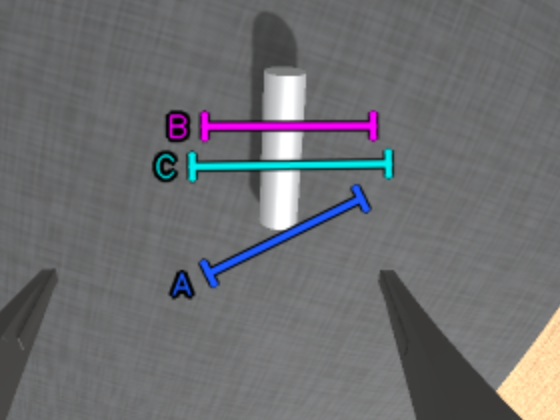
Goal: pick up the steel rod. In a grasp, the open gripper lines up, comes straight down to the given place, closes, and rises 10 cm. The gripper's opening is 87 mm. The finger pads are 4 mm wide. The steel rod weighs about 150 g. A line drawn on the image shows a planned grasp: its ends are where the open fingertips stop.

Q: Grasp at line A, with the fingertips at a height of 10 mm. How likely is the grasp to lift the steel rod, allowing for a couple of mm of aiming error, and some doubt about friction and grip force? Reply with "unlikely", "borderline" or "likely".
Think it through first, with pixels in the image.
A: Open fingertips: [208, 273] and [360, 198]
Way in: clear.
Between the pads: nothing. They close 3 mm to the side of it.
Answer: unlikely
